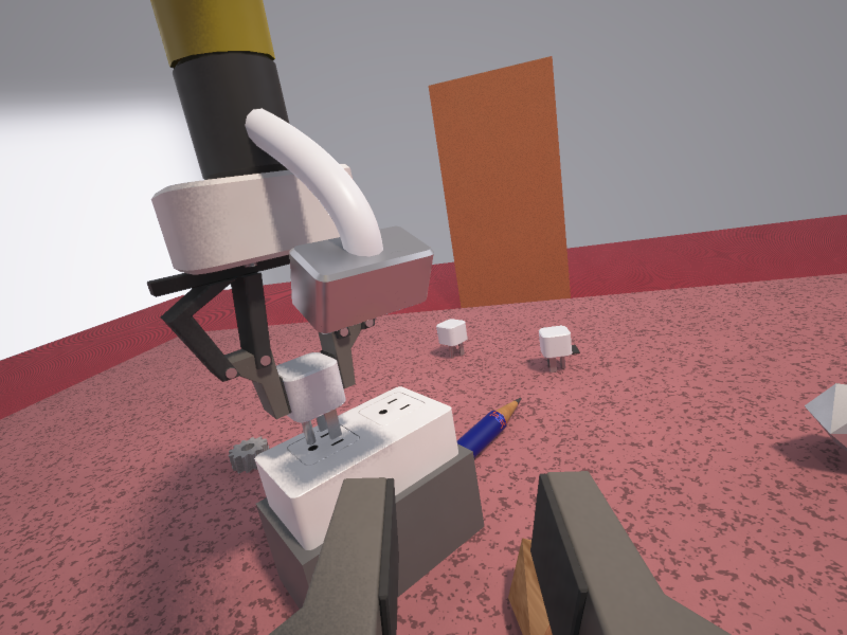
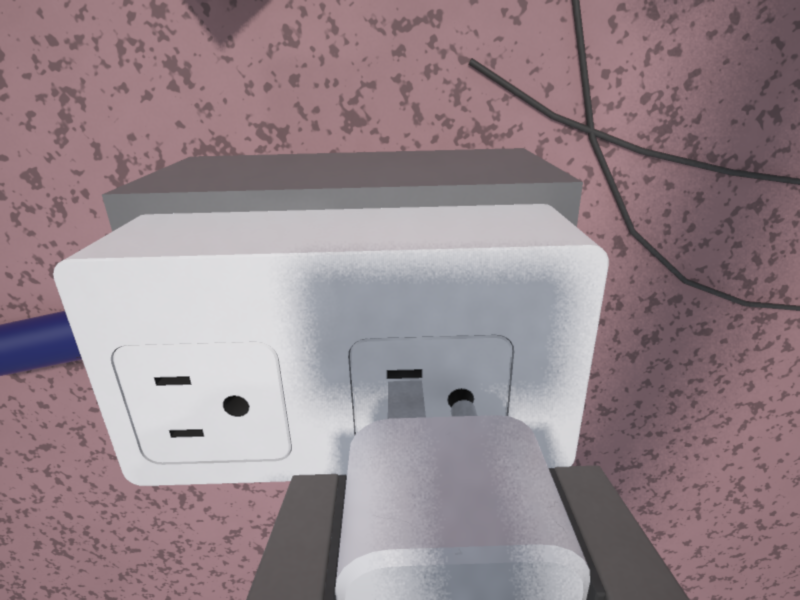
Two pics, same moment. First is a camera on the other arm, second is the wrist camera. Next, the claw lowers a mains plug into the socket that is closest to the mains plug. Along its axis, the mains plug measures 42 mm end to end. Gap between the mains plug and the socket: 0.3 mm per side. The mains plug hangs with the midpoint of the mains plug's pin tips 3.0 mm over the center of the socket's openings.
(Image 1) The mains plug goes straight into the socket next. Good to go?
Yes. It's lined up and straight, so guide it straight in.
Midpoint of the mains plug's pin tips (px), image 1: [321, 437]
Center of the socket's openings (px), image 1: [323, 442]
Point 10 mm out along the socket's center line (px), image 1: [318, 425]
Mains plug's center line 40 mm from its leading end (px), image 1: [303, 367]
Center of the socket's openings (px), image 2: [431, 400]
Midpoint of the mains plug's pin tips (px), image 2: [432, 409]
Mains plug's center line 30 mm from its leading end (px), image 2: [450, 548]
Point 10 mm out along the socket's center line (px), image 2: [435, 434]
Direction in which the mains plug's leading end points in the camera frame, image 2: [-0.02, -0.42, 0.91]
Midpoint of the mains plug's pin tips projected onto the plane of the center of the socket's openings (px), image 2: [430, 400]
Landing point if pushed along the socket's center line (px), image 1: [323, 442]

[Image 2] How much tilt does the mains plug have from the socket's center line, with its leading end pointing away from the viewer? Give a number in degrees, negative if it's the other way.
0
